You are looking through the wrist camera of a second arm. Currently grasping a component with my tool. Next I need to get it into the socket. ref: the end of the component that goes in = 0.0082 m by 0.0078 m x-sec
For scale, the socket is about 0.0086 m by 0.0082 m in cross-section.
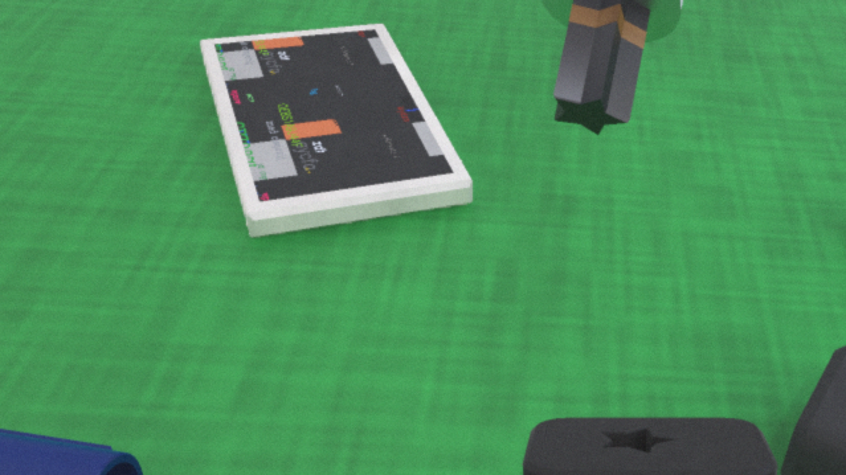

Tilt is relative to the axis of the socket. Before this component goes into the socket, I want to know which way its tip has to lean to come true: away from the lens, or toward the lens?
Away from the lens
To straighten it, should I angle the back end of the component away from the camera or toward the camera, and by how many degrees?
Toward the camera, 28 degrees
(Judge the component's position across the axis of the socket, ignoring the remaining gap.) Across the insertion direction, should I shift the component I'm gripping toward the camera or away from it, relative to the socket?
I should shift it away from the camera.
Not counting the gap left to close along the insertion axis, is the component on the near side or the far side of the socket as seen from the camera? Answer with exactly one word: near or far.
near
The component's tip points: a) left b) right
a
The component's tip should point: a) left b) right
b
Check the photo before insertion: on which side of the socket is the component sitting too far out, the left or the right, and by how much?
The left, 5.0 mm
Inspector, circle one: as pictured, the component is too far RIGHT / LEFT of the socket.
Left
